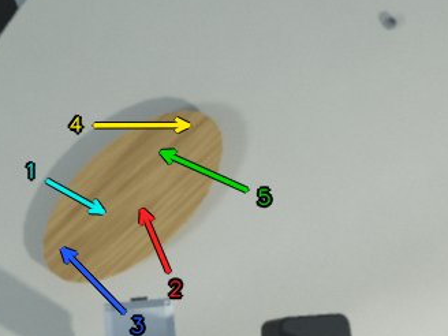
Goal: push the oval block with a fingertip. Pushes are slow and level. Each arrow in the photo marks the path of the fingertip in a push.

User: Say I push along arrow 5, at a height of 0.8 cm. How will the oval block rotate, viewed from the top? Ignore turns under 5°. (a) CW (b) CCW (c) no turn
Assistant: b
